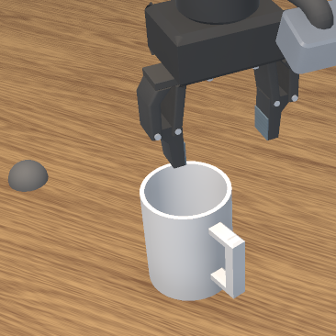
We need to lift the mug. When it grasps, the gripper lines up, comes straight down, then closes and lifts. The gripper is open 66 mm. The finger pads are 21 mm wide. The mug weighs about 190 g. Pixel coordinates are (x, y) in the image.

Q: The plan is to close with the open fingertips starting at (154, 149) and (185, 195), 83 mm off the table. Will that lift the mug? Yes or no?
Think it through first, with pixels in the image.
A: Way in: clear.
The fingers overlap it by 5 mm from their tips.
Width at the pads: 5 mm
Once gripped, the pads press on it about 10° from head-on.
Weight: about 190 g
Center of mass: (193, 240), 39 mm horizontally from the middle of where it's gripped
The pads can hold that.
Answer: Yes
